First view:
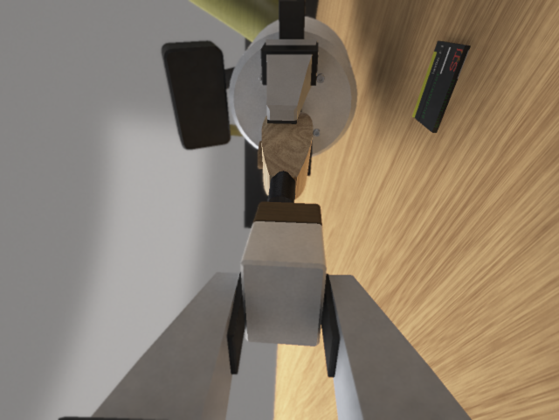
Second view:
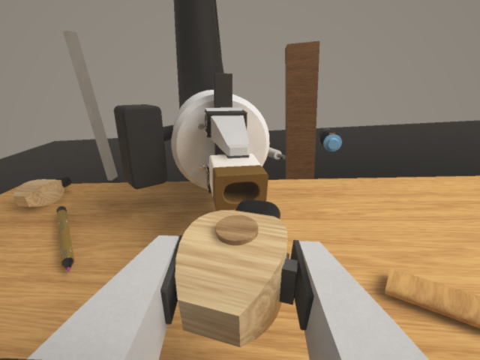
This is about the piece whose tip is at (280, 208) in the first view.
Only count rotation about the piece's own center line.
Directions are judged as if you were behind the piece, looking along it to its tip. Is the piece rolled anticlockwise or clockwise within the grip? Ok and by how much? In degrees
3° anticlockwise
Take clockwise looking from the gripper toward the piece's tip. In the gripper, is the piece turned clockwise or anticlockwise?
Anticlockwise
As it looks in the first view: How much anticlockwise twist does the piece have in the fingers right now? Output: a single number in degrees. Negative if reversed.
-3
